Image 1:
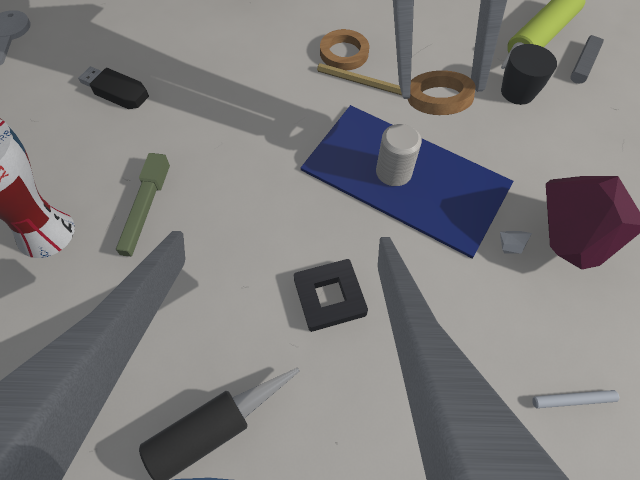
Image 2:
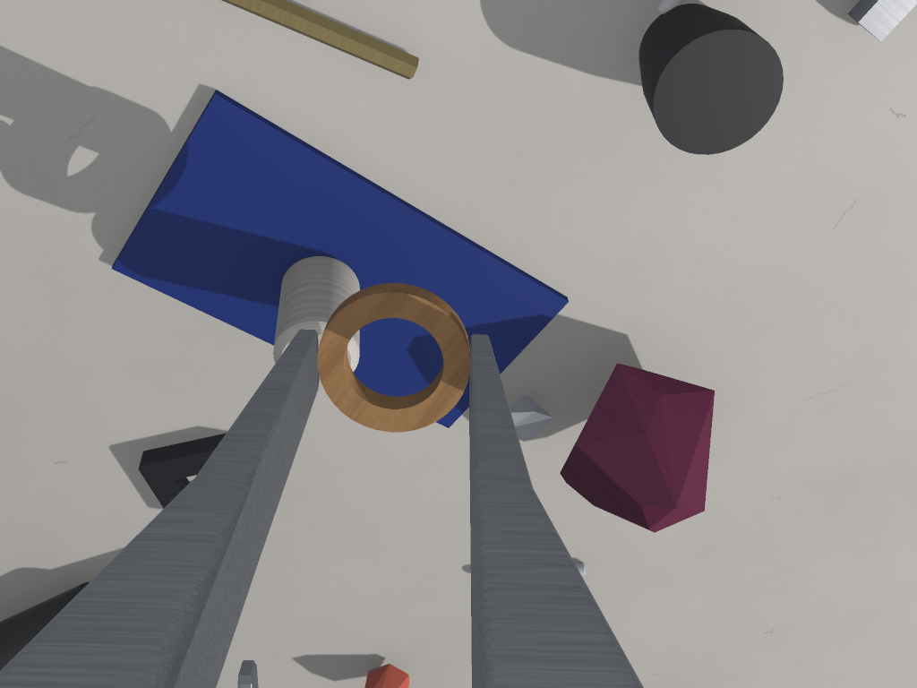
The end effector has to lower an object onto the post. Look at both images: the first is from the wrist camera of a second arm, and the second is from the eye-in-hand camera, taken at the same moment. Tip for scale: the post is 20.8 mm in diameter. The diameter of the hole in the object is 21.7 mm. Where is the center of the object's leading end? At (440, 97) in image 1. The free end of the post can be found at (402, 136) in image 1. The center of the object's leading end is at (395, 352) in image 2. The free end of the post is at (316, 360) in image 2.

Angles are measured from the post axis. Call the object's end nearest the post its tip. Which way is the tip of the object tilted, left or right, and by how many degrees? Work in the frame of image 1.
Right, 10.4 degrees

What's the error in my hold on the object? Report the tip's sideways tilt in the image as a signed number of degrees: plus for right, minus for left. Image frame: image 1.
10.4°

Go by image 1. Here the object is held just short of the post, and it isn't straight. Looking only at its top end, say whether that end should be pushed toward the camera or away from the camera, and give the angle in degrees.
Toward the camera, 13.2°

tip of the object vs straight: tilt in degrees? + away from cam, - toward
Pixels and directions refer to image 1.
-13.2°

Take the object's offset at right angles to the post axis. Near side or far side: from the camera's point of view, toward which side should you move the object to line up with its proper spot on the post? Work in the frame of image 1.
Near side

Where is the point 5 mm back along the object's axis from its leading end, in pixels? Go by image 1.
(441, 89)

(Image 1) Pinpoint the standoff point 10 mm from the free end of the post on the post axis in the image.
(405, 123)

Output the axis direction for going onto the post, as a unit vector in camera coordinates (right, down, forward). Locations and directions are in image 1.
[-0.01, 0.48, 0.88]

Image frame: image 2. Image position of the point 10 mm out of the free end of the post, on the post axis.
(314, 387)

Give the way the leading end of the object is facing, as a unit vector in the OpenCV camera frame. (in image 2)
[0.00, -0.38, 0.92]

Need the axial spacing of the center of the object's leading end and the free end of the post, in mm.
13.9

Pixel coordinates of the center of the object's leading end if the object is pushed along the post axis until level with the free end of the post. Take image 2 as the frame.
(394, 315)

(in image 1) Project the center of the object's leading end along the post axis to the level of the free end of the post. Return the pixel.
(434, 116)

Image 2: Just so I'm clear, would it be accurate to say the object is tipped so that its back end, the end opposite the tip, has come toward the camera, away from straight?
Yes

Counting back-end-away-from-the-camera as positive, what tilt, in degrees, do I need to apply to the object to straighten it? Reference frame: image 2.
15.6 degrees
